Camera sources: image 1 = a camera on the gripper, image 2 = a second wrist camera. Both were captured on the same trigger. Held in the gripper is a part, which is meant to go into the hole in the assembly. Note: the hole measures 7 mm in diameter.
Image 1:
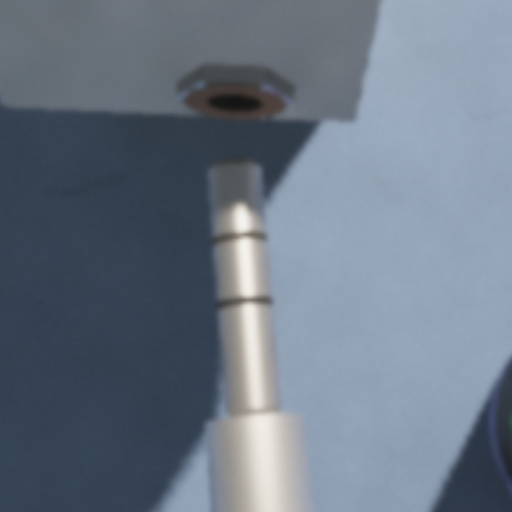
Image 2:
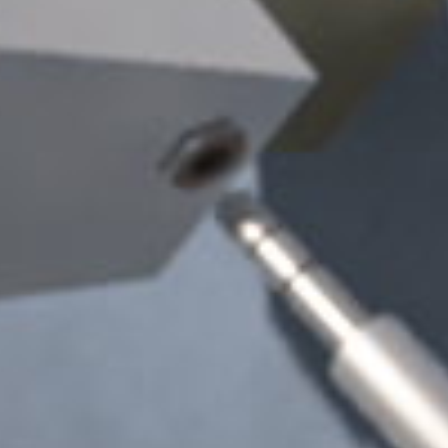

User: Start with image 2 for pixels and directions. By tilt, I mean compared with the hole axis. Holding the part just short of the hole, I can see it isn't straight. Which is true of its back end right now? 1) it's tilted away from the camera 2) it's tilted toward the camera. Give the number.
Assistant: 2
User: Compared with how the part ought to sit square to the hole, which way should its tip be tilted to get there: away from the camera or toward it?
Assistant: Toward it
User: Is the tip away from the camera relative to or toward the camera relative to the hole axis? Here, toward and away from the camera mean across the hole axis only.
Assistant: Toward
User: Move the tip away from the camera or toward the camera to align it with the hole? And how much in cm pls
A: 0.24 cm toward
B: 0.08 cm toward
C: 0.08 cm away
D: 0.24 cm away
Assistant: D
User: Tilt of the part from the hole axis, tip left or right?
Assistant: Left
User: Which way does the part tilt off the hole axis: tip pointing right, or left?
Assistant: Left
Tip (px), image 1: [233, 163]
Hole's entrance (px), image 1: [235, 102]
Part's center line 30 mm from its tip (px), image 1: [253, 419]
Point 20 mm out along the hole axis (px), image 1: [226, 263]
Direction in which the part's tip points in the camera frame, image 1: [-0.09, -0.97, 0.24]
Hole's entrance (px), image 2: [210, 161]
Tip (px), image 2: [228, 202]
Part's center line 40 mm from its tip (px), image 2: [413, 399]
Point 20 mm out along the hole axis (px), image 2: [282, 262]
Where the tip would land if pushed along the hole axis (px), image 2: [198, 159]
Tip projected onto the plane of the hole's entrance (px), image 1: [237, 95]
